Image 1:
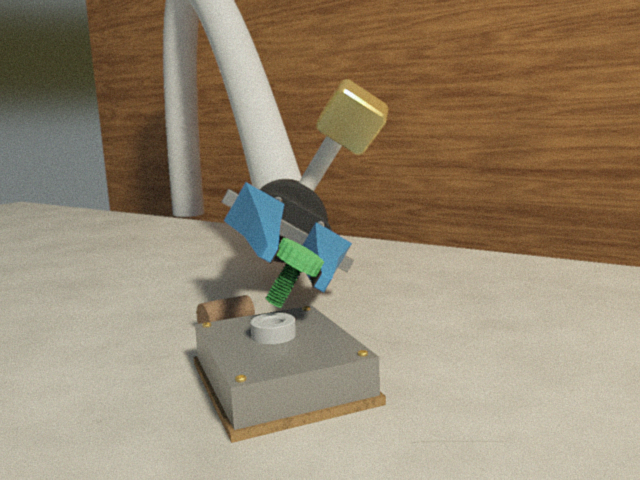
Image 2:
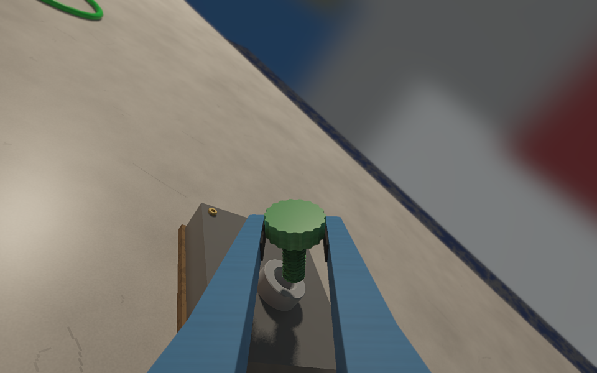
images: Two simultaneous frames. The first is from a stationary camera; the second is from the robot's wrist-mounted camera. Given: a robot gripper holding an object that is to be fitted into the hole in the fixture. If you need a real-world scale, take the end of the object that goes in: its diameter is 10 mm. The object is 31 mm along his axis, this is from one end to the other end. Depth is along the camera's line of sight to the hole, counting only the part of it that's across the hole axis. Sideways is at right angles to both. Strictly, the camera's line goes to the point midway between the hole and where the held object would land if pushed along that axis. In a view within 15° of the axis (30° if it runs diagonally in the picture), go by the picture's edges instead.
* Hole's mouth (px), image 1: (272, 319)
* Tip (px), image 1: (273, 302)
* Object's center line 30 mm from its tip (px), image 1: (302, 251)
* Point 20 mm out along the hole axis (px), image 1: (270, 281)
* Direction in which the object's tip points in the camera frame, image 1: [-0.51, 0.86, 0.10]
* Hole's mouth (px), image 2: (285, 278)
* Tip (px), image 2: (293, 275)
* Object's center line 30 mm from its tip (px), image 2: (295, 216)
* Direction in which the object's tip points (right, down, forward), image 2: [-0.02, 0.88, 0.47]
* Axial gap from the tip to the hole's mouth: 7 mm
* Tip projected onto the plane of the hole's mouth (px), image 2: (284, 286)
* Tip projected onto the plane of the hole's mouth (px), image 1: (273, 316)
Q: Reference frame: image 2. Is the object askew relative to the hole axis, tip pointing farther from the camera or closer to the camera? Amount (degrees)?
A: Farther, 17.2°
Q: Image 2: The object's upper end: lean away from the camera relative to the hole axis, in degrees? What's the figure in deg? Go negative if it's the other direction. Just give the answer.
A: -17.2
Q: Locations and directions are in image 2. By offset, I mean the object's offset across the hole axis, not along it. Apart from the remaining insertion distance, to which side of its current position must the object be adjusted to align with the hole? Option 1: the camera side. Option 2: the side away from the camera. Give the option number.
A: 2
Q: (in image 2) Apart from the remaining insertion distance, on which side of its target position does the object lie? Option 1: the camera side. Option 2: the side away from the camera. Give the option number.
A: 1
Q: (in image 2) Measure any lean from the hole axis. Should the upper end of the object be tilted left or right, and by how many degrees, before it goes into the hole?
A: Right, 28.5 degrees
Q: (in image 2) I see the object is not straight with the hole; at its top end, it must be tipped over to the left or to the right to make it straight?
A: It must be tipped to the right.
